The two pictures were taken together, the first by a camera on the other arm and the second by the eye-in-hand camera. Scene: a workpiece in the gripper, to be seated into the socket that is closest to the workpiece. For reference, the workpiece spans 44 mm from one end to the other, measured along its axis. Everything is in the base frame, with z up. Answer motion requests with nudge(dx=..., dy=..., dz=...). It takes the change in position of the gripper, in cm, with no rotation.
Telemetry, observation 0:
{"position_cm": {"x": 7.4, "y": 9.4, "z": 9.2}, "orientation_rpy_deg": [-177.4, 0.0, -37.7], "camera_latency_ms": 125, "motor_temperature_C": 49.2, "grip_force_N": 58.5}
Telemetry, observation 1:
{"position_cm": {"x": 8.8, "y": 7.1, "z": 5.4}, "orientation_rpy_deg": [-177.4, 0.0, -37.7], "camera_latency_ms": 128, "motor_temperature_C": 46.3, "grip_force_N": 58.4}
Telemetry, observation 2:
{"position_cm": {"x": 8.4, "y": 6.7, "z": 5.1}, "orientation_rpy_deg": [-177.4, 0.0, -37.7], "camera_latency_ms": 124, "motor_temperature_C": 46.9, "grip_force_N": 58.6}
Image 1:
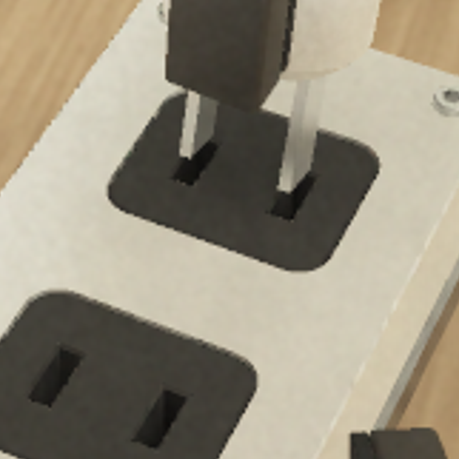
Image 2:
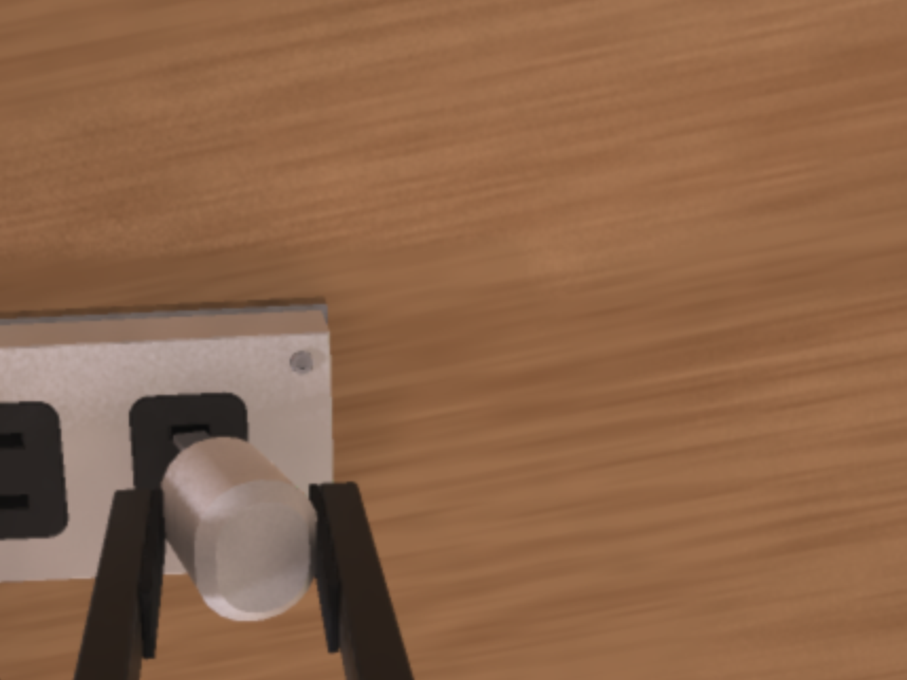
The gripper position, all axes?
{"x": 8.4, "y": 6.7, "z": 5.1}
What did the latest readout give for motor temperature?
46.9 C
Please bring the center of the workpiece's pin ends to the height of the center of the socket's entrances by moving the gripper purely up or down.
nudge(dx=0.0, dy=0.0, dz=-0.2)
